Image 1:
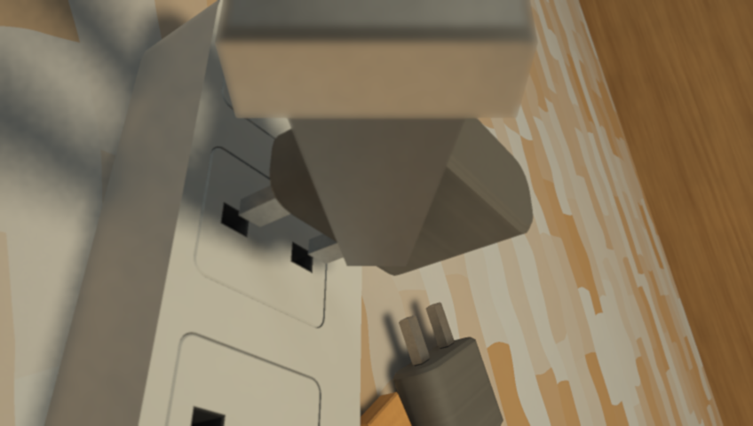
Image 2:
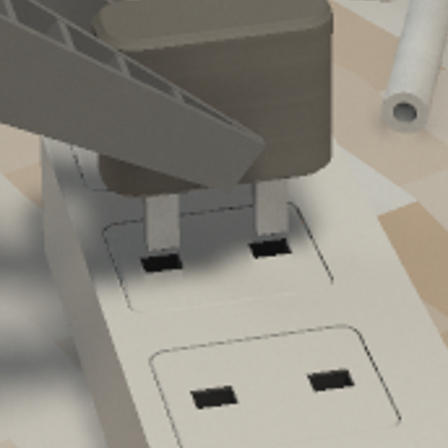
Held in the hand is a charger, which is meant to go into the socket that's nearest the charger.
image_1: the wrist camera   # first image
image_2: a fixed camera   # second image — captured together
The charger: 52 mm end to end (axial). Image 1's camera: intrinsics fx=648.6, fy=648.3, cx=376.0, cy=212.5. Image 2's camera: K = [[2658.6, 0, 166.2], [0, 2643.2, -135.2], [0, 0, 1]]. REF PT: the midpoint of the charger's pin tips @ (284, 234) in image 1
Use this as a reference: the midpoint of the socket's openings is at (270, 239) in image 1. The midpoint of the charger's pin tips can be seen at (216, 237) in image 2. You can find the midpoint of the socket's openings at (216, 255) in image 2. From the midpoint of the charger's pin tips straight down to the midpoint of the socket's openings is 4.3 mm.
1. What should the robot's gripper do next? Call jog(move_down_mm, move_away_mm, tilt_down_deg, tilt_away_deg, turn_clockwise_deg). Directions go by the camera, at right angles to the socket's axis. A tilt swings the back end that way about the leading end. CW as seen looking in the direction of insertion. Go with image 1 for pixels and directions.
jog(0.0, 0.0, 0, 0, 0)
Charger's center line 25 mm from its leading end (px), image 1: (370, 198)
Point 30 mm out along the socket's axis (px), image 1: (373, 197)
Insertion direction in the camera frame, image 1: [-0.80, 0.31, 0.50]
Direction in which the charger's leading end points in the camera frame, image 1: [-0.80, 0.32, 0.51]
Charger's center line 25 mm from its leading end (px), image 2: (214, 129)
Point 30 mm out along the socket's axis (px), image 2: (215, 126)
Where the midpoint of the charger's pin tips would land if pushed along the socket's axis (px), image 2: (216, 255)
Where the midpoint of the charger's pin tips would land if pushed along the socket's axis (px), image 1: (270, 239)
